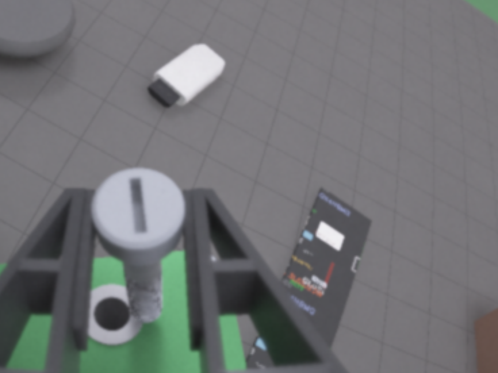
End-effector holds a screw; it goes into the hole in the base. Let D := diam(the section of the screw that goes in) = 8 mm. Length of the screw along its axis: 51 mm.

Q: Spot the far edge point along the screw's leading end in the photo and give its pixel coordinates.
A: (144, 292)
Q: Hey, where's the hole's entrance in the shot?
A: (112, 313)
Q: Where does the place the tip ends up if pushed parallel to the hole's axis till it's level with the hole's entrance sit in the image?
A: (146, 314)
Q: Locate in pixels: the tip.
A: (145, 307)
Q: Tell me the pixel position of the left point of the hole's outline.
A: (93, 315)
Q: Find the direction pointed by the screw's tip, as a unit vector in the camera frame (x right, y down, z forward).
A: [-0.11, 0.64, 0.76]
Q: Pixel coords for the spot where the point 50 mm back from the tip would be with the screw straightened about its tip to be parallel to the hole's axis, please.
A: (144, 205)
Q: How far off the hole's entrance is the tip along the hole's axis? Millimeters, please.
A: 4.8 mm
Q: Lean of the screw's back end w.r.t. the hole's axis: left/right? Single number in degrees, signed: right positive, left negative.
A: -1.3
